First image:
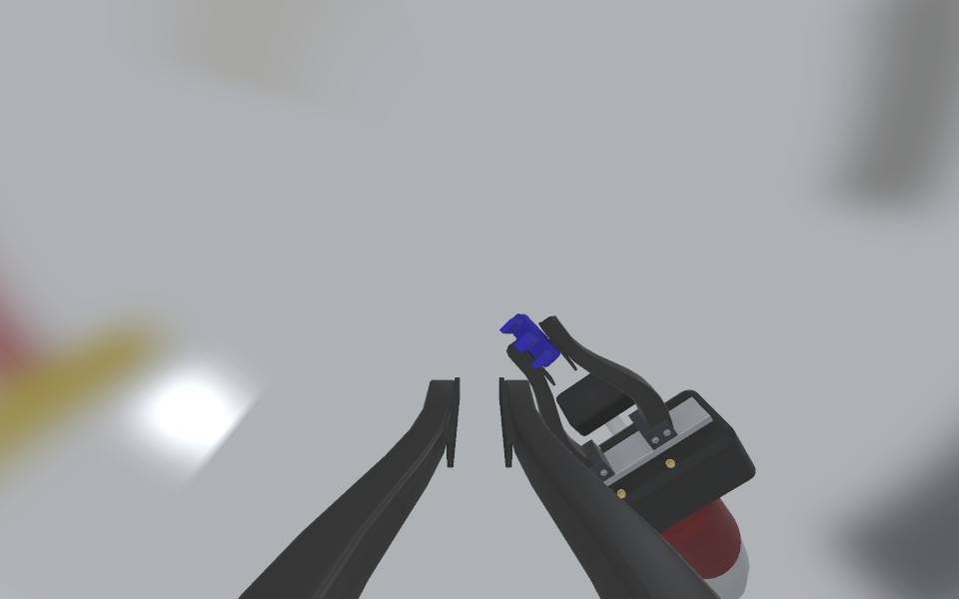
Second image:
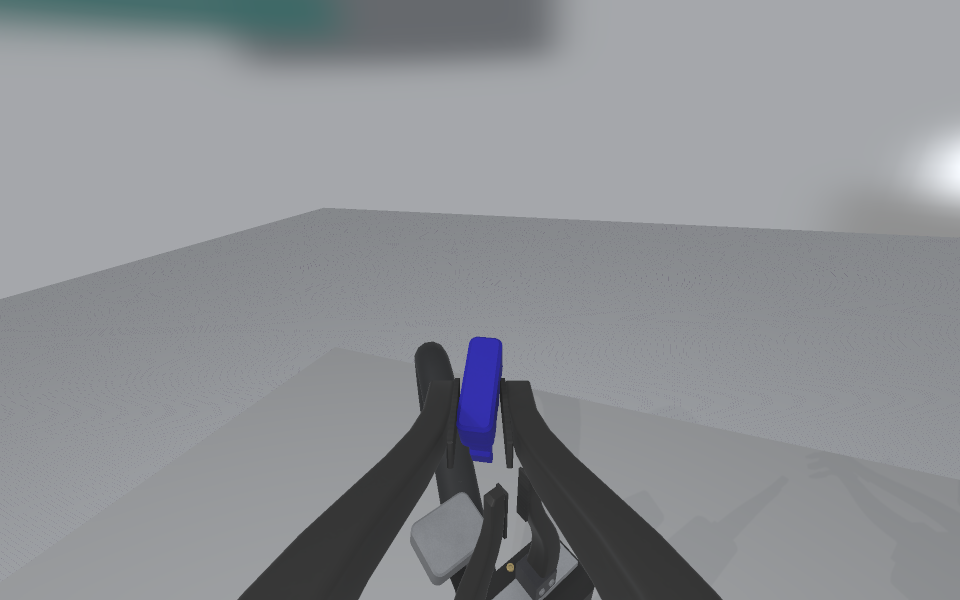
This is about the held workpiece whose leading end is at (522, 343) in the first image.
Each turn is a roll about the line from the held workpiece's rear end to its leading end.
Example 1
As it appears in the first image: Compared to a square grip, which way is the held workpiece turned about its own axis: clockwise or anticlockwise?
Anticlockwise
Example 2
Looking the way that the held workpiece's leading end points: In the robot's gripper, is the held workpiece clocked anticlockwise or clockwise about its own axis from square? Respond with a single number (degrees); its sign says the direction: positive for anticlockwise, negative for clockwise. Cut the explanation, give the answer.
-8
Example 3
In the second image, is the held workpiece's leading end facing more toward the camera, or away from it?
Away
